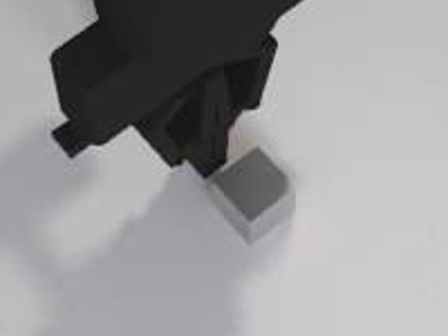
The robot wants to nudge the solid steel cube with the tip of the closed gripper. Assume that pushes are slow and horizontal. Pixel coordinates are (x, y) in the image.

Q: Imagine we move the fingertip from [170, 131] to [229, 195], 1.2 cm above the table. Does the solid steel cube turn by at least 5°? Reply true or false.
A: true
